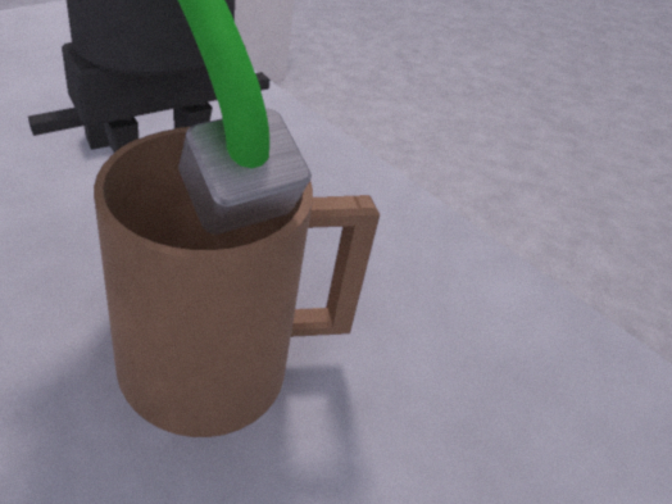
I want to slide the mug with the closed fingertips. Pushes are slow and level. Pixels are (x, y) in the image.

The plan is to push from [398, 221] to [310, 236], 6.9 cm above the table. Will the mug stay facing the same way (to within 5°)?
Yes.
